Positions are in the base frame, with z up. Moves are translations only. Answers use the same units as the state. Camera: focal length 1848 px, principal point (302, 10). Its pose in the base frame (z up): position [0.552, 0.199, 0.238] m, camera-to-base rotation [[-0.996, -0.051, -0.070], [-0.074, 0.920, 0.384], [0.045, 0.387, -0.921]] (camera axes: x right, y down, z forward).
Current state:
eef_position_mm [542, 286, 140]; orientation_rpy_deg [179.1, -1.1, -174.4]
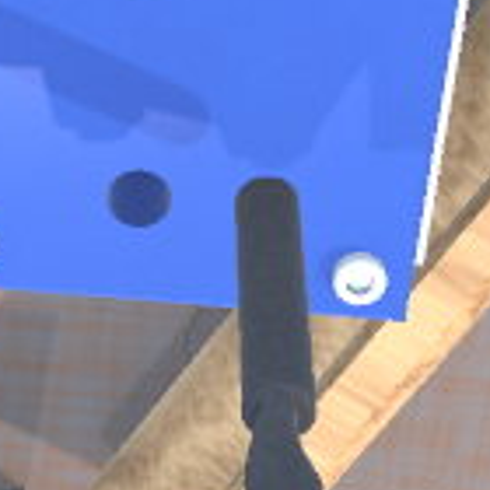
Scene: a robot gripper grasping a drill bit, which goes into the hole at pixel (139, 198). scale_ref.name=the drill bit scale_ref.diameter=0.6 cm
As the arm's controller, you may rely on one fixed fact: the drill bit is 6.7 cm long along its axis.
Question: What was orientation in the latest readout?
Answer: [179.1, -1.1, -174.4]

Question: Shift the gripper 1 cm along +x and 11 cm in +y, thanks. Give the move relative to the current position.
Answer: [10, 110, 0]

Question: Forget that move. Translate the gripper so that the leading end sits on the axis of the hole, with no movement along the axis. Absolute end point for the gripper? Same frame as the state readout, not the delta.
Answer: [554, 291, 140]
